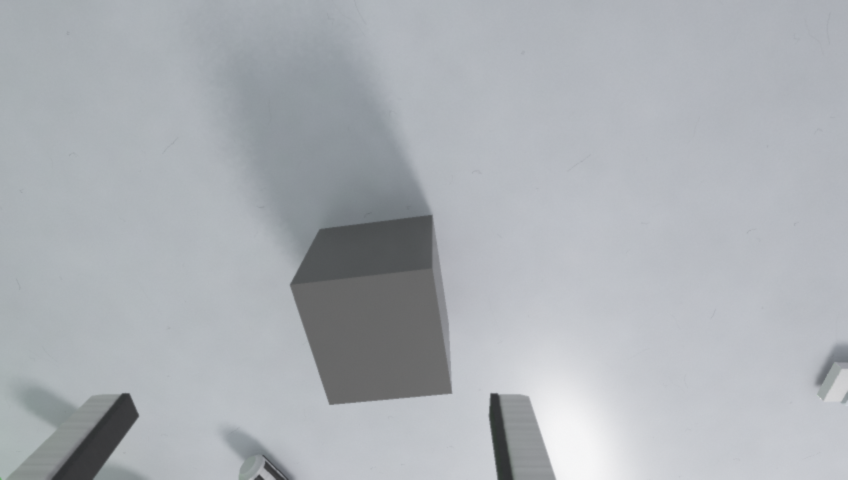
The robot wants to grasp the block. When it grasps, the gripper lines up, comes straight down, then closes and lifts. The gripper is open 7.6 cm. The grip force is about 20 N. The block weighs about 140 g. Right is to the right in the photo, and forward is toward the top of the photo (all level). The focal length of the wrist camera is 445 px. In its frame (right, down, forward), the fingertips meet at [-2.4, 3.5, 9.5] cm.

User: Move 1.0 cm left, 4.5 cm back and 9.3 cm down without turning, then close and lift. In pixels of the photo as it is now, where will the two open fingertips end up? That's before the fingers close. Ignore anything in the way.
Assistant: [266, 315] and [435, 314]

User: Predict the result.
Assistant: A finger hits the block on the way in.
